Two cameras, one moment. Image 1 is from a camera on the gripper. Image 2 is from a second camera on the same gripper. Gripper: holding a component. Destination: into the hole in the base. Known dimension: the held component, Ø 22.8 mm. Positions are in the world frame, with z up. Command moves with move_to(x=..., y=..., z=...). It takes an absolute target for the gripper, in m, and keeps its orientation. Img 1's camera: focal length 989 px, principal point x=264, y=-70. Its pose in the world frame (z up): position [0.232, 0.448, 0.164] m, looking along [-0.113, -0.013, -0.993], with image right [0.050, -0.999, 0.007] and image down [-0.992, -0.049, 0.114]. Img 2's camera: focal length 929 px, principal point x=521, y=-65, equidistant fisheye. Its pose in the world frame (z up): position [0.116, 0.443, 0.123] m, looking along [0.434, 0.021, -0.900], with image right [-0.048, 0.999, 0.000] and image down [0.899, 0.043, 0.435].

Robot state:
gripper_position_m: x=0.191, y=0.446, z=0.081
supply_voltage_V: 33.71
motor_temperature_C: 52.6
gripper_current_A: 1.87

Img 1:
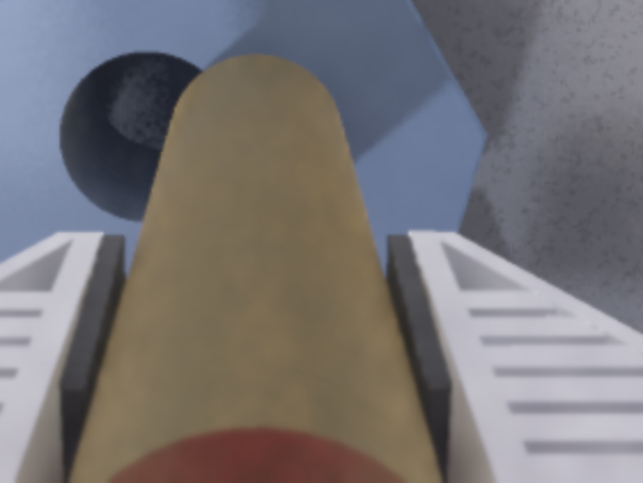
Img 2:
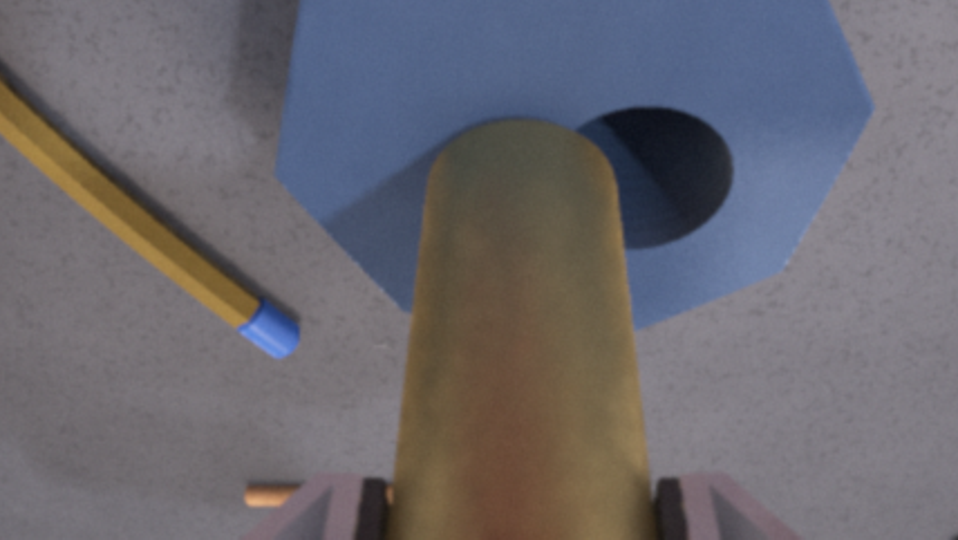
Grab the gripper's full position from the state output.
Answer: x=0.191, y=0.446, z=0.081

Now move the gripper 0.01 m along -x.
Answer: move_to(x=0.181, y=0.446, z=0.081)

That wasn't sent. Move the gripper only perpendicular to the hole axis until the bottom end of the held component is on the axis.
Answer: move_to(x=0.190, y=0.460, z=0.081)
